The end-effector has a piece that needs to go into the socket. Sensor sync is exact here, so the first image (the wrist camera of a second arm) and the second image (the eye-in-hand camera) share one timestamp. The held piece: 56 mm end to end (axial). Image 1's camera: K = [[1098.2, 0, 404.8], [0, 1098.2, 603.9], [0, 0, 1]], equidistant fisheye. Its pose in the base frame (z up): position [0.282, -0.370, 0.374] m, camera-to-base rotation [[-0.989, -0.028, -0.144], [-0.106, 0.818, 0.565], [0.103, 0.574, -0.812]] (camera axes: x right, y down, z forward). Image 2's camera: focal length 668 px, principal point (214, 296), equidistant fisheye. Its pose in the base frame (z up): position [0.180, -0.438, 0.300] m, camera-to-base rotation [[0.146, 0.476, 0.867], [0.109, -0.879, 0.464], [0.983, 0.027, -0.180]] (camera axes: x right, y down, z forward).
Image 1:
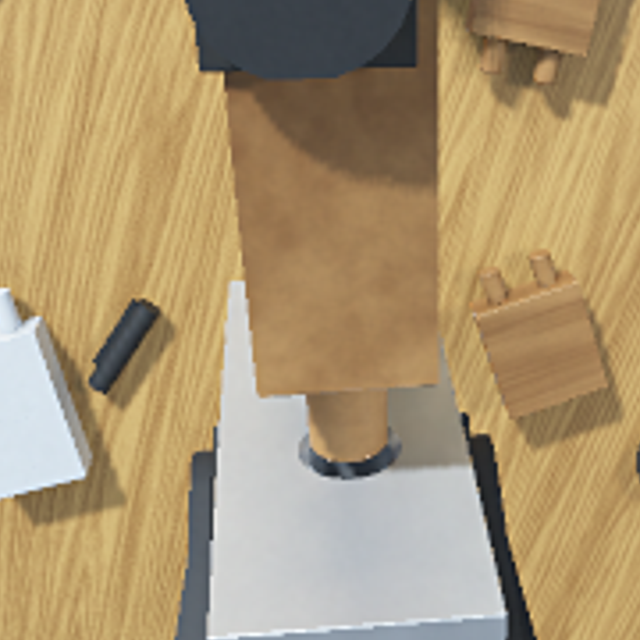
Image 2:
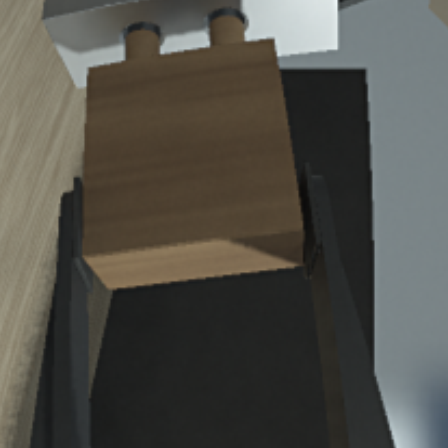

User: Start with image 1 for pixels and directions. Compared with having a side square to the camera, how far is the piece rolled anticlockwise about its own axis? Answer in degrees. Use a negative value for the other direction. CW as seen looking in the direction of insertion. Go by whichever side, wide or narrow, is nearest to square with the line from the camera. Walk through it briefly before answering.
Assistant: Across its leading end, its midline runs from (309, 394) to (379, 389)
Square to the camera, that would run from (309, 393) to (379, 389)
So it's rolled about 1° anticlockwise
Final answer: 1

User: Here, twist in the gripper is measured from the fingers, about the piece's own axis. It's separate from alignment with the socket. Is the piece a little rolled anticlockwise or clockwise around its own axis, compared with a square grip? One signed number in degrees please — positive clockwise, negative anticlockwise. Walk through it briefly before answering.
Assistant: Across its leading end, its midline runs from (309, 394) to (379, 389)
Square in the fingers, that would run from (309, 391) to (379, 391)
So it's rolled about 8° anticlockwise
Final answer: -8

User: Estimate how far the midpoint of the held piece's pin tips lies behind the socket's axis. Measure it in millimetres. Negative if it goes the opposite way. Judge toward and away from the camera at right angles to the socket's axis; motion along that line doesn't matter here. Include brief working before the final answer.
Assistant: Image 1: leading end at (344, 391), socket at (344, 395)
Image 2: leading end at (183, 32), socket at (183, 30)
Let g be the gap along the axis, d the offset away from image 1's camera, and s the offset to the right in image 1
s ≈ 0.0 mm
In image 1 it looks 0.5 mm out along the axis: 0.83 g + 0.55 d = 0.5
In image 2 it looks 0.0 mm across the axis (right is positive): -0.99 d - 0.13 s = 0.0
Solving: g = 0.6 mm, d = 0.0 mm
Final answer: 0.0

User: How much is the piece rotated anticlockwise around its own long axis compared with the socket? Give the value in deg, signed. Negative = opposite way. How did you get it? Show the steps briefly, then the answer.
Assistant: Across its leading end, its midline runs from (309, 394) to (379, 389)
Matched to the socket, that would run from (309, 394) to (379, 389)
So it's rolled about 0°
Final answer: 0
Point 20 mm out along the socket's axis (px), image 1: (334, 225)
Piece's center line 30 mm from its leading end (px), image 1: (329, 123)
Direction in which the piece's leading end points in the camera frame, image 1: [0.02, 0.71, 0.70]
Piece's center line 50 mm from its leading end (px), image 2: (195, 232)
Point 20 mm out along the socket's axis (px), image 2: (187, 100)
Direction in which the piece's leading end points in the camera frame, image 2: [-0.07, -0.93, 0.36]
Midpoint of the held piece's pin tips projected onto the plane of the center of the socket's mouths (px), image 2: (183, 30)
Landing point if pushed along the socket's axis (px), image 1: (344, 395)

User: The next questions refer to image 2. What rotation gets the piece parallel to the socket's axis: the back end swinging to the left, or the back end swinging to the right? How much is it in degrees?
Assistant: 0°
